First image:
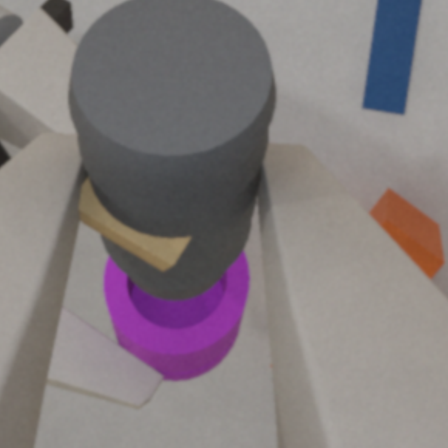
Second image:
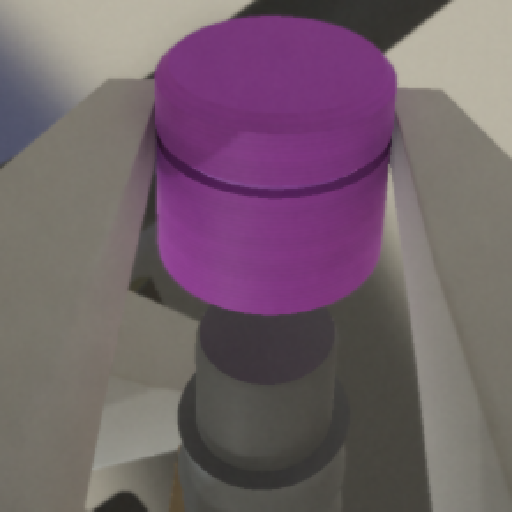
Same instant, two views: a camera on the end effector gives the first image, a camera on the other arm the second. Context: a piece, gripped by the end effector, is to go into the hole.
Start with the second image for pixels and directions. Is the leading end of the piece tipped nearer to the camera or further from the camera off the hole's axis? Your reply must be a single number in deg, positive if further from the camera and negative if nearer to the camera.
0

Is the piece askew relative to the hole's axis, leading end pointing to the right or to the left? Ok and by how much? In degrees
0°

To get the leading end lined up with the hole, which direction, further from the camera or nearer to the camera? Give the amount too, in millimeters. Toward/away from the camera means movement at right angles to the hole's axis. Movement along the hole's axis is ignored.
0.0 mm
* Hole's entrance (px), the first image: (177,276)
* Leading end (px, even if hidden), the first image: (176,246)
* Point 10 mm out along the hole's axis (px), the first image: (176,257)
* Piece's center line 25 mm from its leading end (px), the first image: (175,181)
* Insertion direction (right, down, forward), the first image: [-0.06, 0.60, 0.80]
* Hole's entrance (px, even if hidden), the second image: (271,232)
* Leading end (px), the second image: (267,329)
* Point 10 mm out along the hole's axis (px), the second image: (268,296)
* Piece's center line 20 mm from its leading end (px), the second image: (262,440)
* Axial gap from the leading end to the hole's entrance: 15.3 mm
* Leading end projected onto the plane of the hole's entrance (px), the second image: (271,232)
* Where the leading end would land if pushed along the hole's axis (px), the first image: (177,276)
